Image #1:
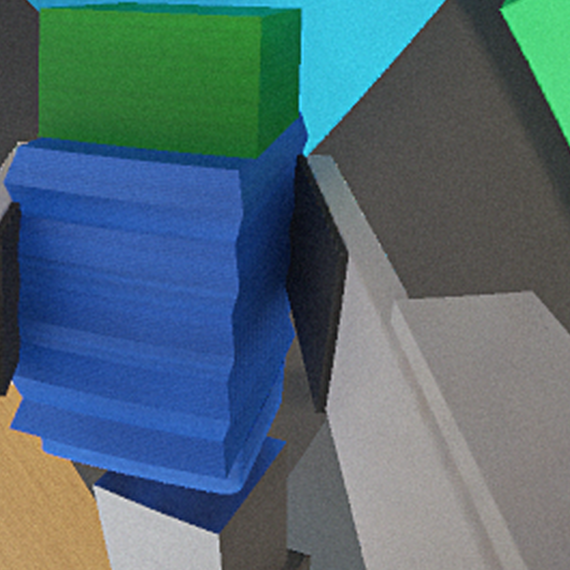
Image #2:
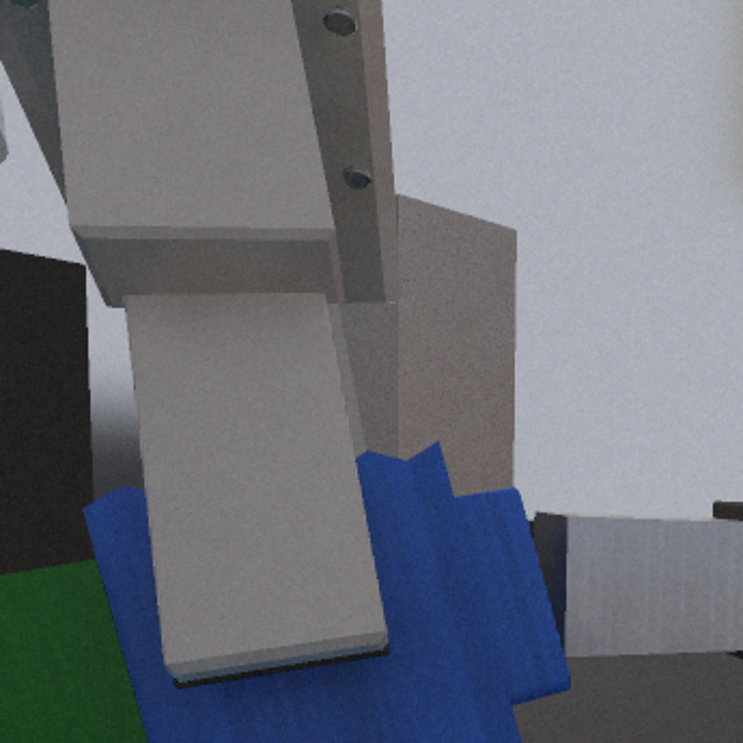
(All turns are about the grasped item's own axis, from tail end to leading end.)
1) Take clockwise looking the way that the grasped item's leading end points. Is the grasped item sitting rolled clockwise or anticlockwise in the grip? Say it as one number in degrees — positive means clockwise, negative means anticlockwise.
18
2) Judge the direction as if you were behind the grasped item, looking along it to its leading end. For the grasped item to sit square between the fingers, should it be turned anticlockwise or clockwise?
Anticlockwise
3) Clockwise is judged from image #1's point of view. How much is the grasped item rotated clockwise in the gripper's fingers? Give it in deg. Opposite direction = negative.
18
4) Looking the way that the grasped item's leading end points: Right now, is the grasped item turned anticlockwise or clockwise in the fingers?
Clockwise
